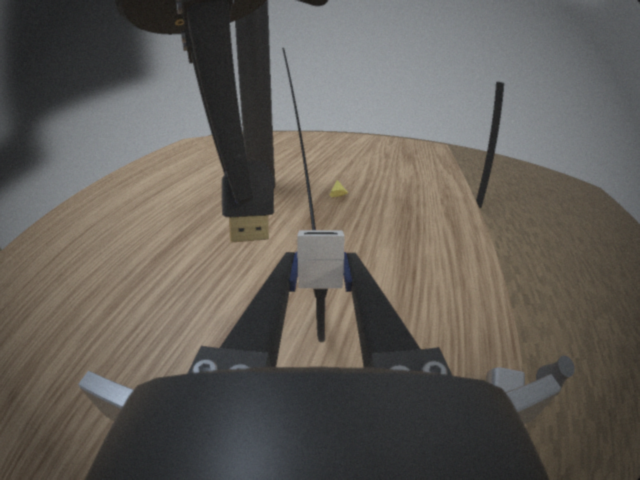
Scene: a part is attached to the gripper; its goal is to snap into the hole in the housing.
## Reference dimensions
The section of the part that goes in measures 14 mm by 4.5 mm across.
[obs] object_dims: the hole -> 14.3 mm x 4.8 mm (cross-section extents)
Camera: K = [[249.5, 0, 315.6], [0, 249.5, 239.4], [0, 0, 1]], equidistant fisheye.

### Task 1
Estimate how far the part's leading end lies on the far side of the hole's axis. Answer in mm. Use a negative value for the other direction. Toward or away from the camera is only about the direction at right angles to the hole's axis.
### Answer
-15
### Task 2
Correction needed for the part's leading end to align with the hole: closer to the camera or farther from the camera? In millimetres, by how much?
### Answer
15 mm farther
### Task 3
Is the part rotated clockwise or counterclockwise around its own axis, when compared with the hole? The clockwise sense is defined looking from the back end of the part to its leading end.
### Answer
Counterclockwise
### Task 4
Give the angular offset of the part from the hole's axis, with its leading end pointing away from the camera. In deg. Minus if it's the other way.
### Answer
-4.4
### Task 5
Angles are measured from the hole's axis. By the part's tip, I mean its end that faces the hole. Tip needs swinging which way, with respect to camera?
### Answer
Away from the camera.
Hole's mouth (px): (320, 233)
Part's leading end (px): (248, 240)
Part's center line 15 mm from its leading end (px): (247, 198)
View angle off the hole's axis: 76.9°
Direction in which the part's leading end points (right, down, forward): [0.00, 0.98, 0.18]
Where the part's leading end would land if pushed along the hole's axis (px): (249, 244)
